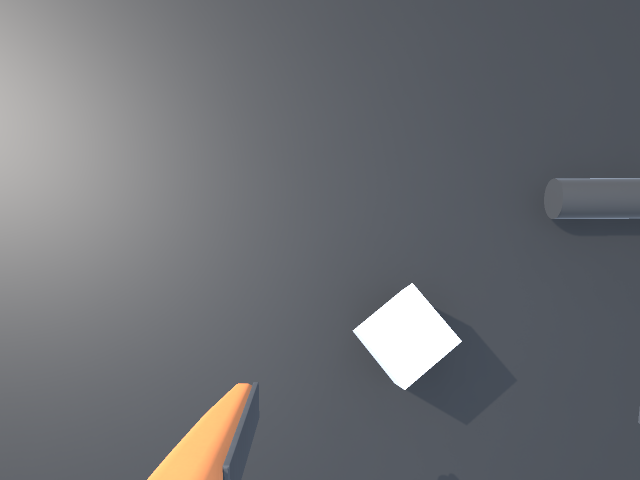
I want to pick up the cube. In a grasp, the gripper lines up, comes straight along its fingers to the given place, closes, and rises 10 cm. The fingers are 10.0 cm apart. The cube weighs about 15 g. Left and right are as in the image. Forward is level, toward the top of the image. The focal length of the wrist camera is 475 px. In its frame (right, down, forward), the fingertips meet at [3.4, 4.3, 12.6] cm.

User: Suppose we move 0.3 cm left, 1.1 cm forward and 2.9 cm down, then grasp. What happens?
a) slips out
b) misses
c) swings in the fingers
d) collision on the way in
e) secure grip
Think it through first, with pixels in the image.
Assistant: Open fingertips: [264, 355] and [570, 358]
Their height above the table: 3.1 cm
Way in: clear.
Between the pads: nothing. They close 0.4 cm short of it.
Answer: b
